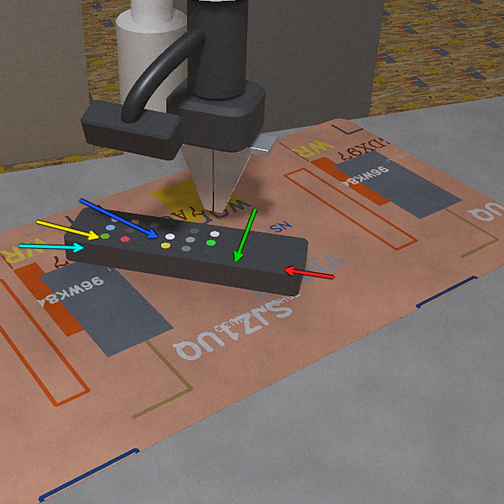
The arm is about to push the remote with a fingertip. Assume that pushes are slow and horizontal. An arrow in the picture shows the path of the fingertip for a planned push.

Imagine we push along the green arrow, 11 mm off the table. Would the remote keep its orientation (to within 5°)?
No.
